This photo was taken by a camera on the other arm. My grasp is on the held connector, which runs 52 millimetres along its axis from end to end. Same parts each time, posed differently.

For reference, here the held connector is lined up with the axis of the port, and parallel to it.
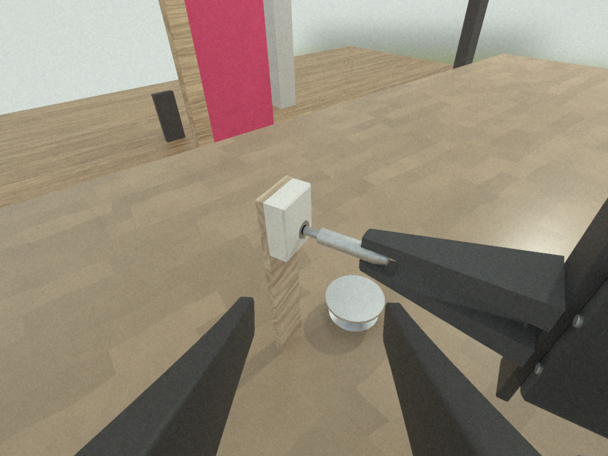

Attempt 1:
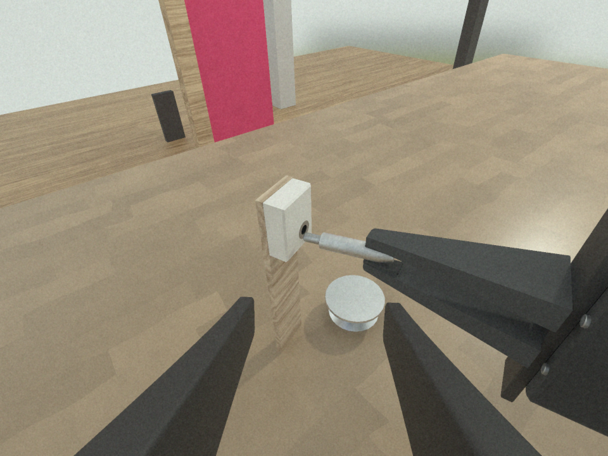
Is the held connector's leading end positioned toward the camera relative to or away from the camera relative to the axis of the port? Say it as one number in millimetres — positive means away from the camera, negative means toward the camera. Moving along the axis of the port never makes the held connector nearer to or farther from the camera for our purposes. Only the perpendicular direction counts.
-1.8

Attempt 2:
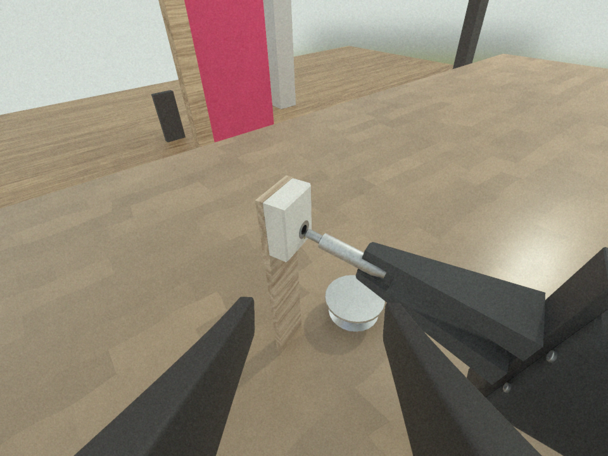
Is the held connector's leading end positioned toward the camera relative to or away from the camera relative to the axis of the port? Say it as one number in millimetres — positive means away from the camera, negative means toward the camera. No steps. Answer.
3.6

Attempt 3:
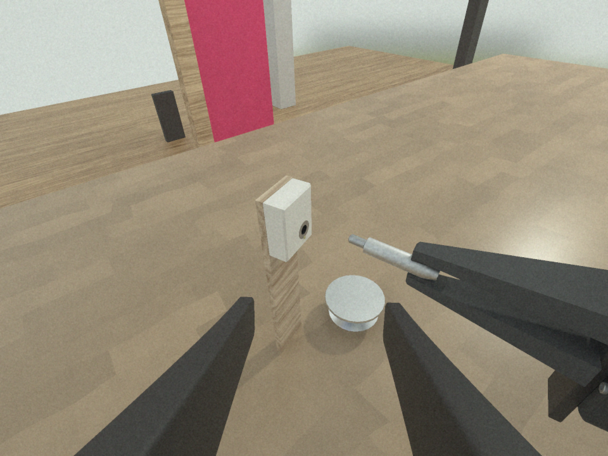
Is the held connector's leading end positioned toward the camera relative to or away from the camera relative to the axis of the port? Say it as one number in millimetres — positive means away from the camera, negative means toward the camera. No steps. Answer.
9.6

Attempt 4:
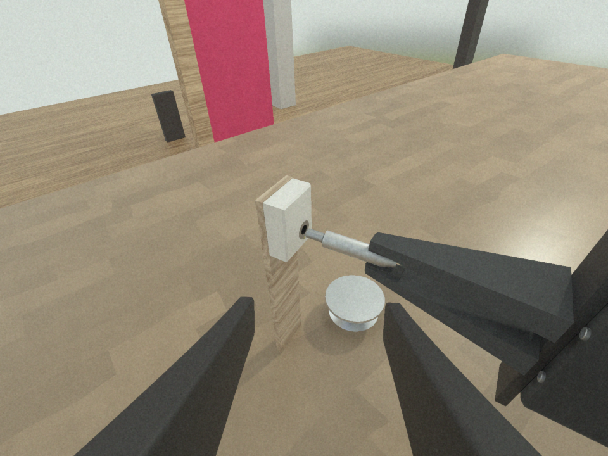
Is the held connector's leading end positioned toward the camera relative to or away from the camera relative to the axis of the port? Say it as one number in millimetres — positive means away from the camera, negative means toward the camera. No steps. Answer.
-6.2

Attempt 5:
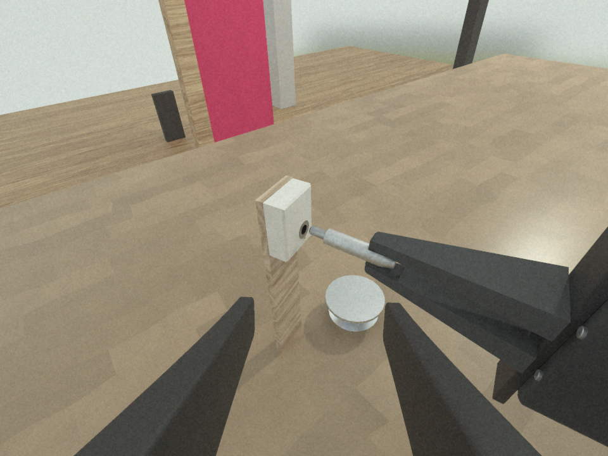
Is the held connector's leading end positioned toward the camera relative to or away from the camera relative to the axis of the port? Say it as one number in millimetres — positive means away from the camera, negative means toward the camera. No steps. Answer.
1.2

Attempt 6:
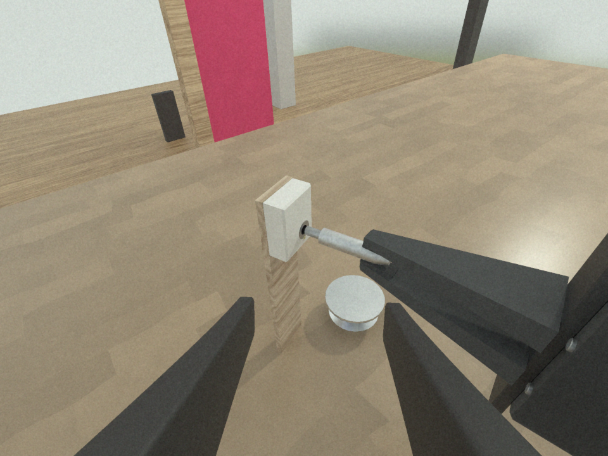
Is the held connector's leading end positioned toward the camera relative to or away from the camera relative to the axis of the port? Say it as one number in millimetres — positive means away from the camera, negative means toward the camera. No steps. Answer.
0.1

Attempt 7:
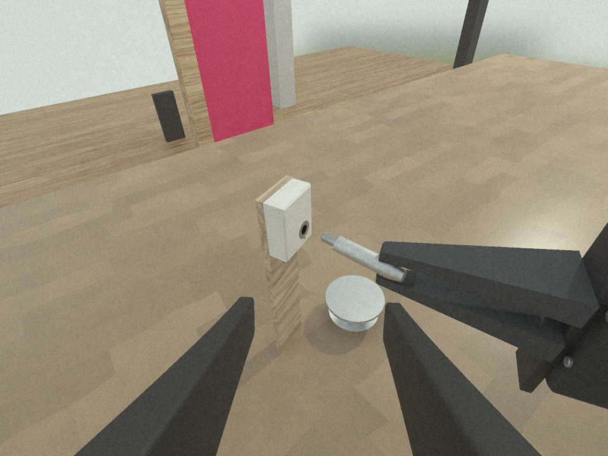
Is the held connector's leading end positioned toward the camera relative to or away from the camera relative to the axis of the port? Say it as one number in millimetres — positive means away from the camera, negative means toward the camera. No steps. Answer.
3.6
